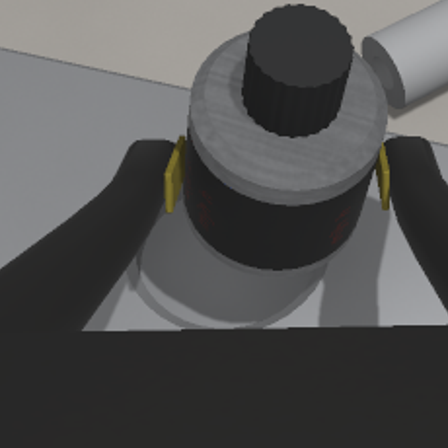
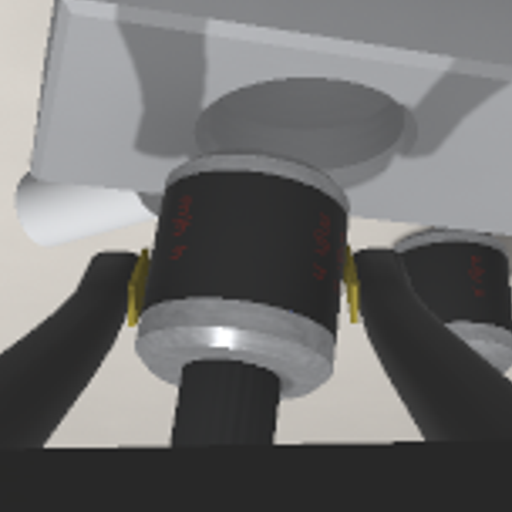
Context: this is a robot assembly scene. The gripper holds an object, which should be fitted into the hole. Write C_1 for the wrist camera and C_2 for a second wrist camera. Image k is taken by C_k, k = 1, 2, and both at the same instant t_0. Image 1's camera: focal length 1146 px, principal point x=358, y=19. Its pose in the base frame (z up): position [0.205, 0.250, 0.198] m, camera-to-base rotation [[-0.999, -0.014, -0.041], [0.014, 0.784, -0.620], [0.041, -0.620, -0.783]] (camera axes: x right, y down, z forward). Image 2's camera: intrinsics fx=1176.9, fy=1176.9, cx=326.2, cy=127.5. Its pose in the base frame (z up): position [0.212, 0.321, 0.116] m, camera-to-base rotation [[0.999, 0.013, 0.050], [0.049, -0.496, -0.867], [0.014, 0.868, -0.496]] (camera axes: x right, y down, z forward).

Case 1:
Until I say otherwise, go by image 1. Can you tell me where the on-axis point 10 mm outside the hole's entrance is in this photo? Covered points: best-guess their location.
x=225, y=205
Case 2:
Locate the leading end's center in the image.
x=271, y=202
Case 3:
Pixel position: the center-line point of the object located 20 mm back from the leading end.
x=284, y=134
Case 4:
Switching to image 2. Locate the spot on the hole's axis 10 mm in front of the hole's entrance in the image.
x=306, y=193
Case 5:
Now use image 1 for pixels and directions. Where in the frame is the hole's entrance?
x=228, y=234
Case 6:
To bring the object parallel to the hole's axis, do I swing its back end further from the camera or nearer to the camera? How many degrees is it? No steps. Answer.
0°
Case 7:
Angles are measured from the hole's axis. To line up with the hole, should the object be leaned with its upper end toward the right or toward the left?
Its upper end should be leaned toward the left.
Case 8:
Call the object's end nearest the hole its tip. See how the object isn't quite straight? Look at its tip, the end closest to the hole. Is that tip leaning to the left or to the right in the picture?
Left
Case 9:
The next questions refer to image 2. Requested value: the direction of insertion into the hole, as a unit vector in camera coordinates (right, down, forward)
[-0.01, -0.87, 0.50]
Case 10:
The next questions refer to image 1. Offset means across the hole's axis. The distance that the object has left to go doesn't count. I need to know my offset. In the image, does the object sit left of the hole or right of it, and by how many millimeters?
Right of it, 7.4 mm
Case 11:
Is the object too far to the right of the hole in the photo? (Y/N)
Y
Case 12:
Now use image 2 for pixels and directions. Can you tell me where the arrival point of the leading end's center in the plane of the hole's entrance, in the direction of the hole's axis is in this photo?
x=259, y=141
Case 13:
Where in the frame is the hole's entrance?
x=306, y=136
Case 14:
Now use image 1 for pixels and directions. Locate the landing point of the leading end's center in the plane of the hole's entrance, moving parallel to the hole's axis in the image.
x=272, y=226
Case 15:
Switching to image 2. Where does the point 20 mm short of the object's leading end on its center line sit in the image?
x=241, y=308
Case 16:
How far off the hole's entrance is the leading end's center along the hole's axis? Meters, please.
0.0082 m
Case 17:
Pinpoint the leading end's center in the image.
x=259, y=186
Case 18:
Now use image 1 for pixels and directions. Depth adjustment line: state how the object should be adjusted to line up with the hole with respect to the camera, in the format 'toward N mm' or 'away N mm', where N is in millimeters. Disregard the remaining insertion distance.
toward 0.8 mm
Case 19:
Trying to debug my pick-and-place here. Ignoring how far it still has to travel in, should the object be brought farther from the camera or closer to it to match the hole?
Closer
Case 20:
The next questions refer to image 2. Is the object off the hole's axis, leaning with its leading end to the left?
no
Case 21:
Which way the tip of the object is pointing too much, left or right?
It points too much to the right.
